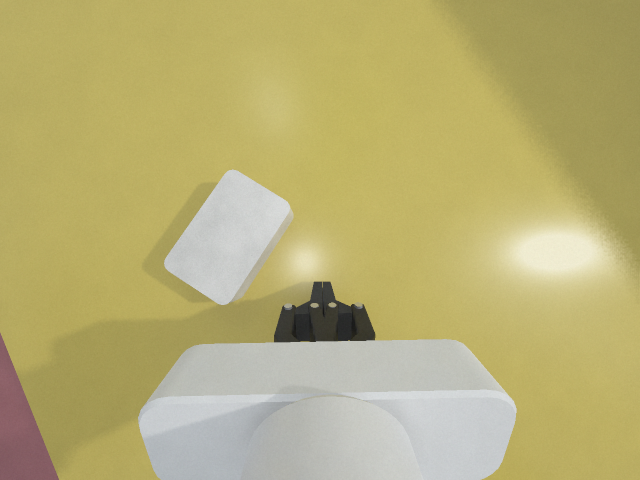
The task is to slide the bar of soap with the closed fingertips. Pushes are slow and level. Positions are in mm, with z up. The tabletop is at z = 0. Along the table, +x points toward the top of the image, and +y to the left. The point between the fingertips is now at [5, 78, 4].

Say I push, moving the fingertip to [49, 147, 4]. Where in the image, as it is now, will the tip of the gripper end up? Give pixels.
[230, 233]

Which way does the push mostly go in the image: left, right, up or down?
left

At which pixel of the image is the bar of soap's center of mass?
[234, 237]

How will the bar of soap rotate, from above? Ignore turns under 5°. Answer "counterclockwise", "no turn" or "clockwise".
no turn
